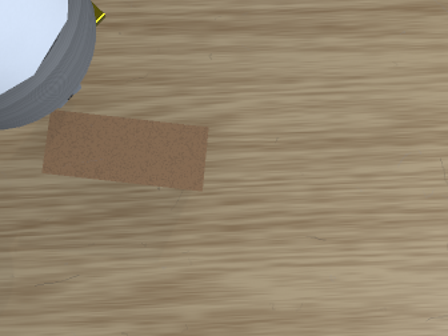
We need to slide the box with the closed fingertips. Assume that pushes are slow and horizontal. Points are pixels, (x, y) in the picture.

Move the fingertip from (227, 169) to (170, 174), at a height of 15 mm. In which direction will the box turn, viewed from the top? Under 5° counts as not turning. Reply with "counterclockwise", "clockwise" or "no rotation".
clockwise
